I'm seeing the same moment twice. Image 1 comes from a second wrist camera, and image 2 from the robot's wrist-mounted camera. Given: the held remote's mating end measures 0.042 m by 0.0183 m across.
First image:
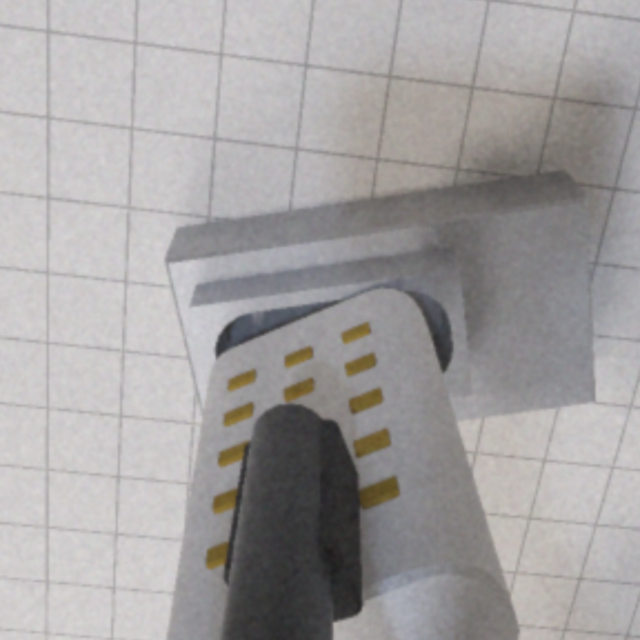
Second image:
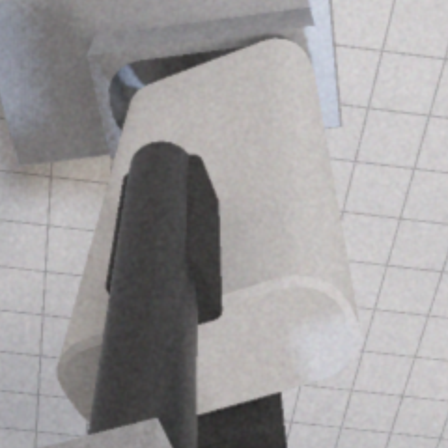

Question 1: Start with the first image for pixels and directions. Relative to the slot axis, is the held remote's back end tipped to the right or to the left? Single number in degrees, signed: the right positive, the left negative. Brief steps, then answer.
Tip at (318, 359)
50 mm back along its center line: (328, 511)
If it were straight, that would be at (317, 513)
The difference has a component of 10.1 px to the right
At about 7.05 px/mm, that's 10.1 / 7.05 = 1.4 mm
Its back end leans asin(1.4 / 50) = 2° that way, so its tip points to the left
So: 2
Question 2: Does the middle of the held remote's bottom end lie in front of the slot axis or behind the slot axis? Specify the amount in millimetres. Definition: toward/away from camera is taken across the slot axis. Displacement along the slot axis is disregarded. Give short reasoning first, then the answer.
The first image: tip at (318, 359), slot at (334, 352)
The second image: tip at (221, 96), slot at (208, 95)
Let g be the gap along the axis, d the offset away from the first image's camera, and s the offset to the right in the first image
s ≈ -2.9 mm
In the first image it looks 1.2 mm out along the axis: 0.43 g + 0.9 d + 0.02 s = 1.2
In the second image it looks 0.3 mm out along the axis: 0.43 g - 0.9 d + 0.02 s = 0.3
Solving: g = 1.9 mm, d = 0.5 mm
So: behind, 0.5 mm
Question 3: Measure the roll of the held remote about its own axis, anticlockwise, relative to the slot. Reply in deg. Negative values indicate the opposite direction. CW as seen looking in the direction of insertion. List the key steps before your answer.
Across its tip, its midline runs from (222, 399) to (418, 318)
Matched to the slot, that would run from (213, 375) to (425, 342)
So it's rolled about 15° anticlockwise
So: 15
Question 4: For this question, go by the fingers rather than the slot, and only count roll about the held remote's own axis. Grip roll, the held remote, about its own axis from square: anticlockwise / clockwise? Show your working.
Across its tip, its midline runs from (222, 399) to (418, 318)
Square in the fingers, that would run from (218, 392) to (421, 325)
So it's rolled about 4° anticlockwise
So: anticlockwise
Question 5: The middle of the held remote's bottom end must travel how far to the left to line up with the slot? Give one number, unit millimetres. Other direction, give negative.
-2.9
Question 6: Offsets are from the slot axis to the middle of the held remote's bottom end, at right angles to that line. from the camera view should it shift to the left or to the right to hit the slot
to the right
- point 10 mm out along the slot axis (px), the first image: (334, 376)
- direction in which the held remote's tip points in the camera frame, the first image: [-0.04, -0.44, 0.90]
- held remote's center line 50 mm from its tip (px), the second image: (213, 226)
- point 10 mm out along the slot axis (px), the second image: (208, 115)
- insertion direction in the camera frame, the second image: [0.02, -0.45, 0.90]
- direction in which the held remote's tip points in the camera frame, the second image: [0.04, -0.45, 0.89]
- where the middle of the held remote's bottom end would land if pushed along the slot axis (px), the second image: (221, 93)
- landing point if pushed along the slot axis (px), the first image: (318, 354)
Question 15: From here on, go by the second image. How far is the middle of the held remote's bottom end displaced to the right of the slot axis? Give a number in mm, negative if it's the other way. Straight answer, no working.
2.8
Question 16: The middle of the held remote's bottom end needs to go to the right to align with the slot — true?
no
